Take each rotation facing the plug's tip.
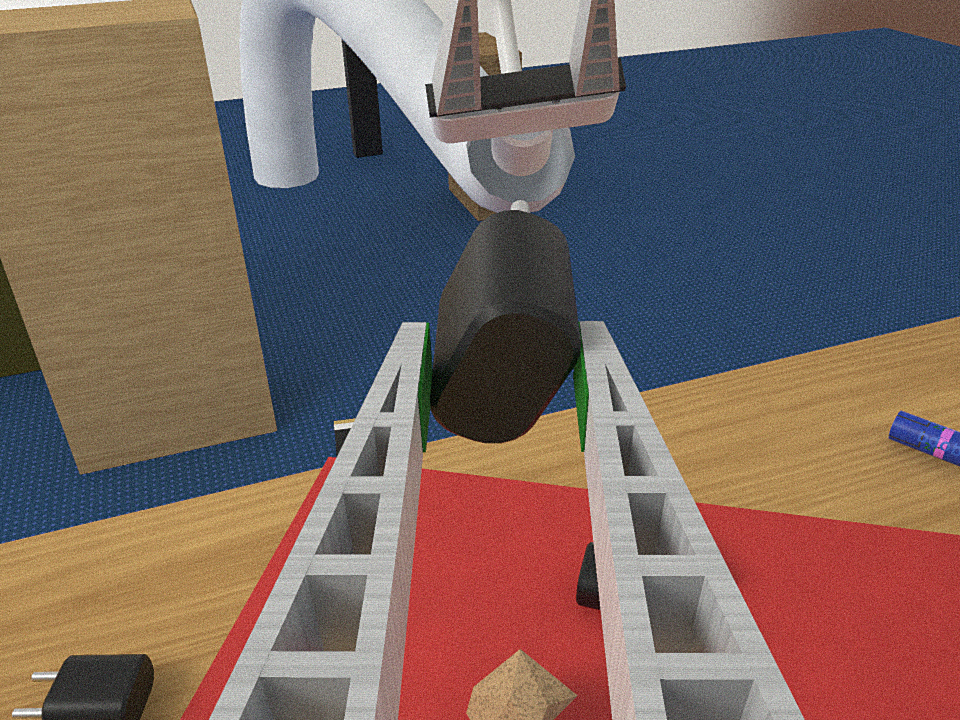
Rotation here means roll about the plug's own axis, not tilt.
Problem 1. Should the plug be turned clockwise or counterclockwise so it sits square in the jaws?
Clockwise
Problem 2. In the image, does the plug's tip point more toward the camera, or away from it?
Away
